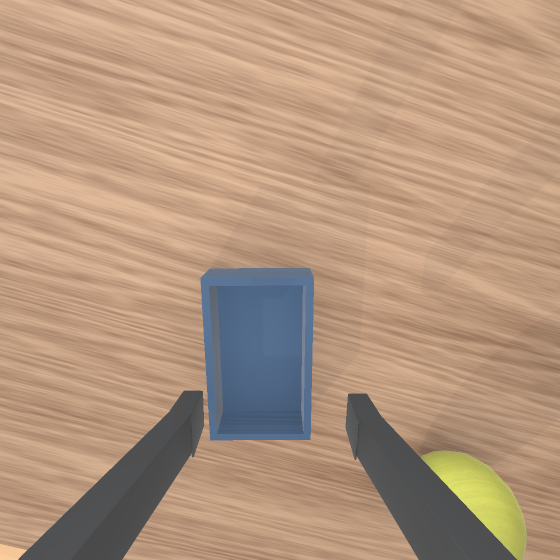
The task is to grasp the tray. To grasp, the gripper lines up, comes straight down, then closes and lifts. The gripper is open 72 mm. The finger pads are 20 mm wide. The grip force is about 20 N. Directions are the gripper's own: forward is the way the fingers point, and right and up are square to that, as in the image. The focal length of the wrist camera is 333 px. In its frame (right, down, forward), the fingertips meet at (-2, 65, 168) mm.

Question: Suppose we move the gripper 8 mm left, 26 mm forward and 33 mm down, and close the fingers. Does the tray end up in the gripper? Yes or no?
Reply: Yes

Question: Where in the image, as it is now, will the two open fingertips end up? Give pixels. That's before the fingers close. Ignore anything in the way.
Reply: (201, 429) and (320, 431)
